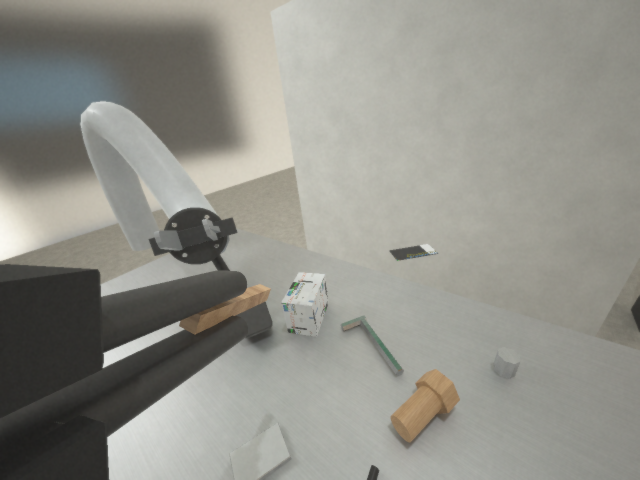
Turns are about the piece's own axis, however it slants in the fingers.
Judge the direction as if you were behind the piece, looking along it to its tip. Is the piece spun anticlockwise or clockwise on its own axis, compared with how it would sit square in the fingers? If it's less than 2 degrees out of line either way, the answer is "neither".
Clockwise
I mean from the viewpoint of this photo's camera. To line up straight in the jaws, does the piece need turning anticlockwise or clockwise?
Anticlockwise
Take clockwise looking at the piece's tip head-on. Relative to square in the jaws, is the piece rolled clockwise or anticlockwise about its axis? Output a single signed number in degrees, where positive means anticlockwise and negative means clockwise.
19
